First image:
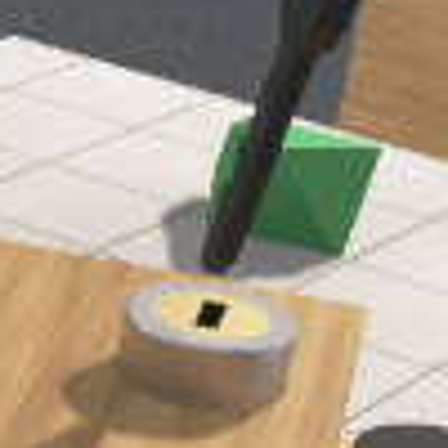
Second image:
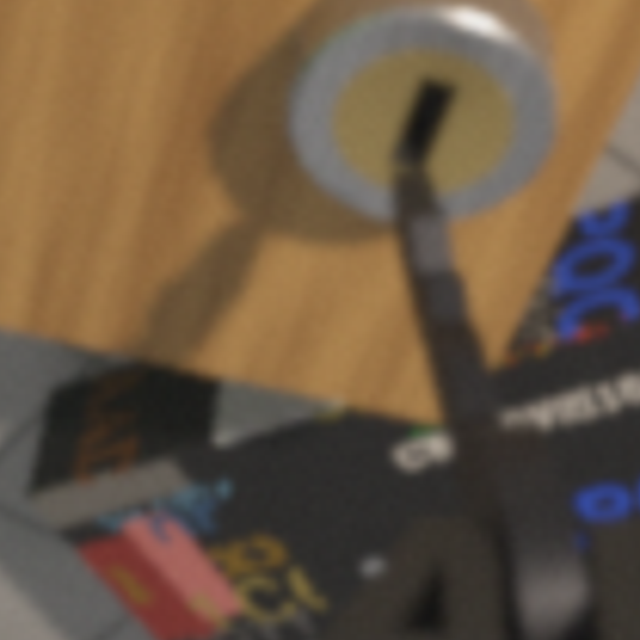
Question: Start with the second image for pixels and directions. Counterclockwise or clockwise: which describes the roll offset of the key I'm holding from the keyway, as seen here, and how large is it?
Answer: Counterclockwise, 17°.

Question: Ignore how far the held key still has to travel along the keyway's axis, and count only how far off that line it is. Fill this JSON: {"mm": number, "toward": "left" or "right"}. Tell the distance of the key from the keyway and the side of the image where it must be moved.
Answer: {"mm": 1.2, "toward": "right"}

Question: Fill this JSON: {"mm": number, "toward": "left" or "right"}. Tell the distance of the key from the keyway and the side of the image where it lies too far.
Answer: {"mm": 1.2, "toward": "left"}

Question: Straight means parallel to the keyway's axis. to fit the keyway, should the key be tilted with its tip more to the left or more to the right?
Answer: right

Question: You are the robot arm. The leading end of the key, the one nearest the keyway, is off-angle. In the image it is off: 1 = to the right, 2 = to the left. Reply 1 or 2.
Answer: 2
